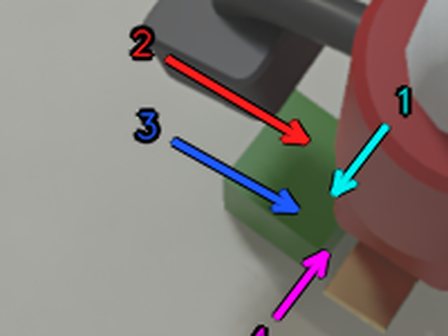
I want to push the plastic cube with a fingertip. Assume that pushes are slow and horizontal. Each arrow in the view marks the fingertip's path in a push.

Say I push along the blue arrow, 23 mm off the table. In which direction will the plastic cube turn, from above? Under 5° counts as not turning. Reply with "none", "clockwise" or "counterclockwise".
counterclockwise
